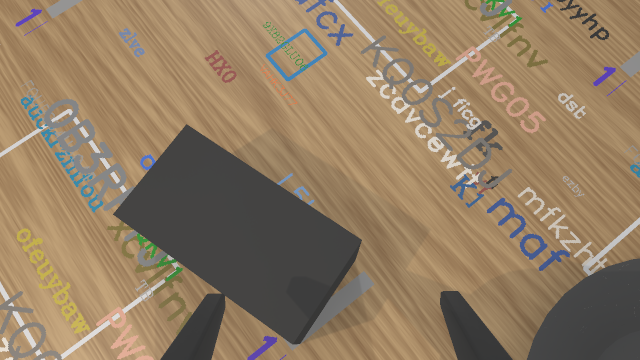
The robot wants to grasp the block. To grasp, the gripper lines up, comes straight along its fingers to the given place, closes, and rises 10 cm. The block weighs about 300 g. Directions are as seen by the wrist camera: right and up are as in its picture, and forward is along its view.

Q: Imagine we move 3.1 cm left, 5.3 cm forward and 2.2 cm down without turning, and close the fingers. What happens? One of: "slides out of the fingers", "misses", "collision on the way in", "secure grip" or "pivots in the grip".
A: slides out of the fingers
